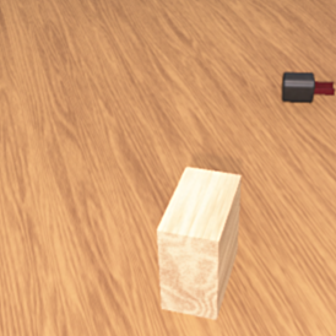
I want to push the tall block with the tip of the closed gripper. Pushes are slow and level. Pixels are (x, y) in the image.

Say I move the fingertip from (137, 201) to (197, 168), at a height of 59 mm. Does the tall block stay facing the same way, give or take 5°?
No.
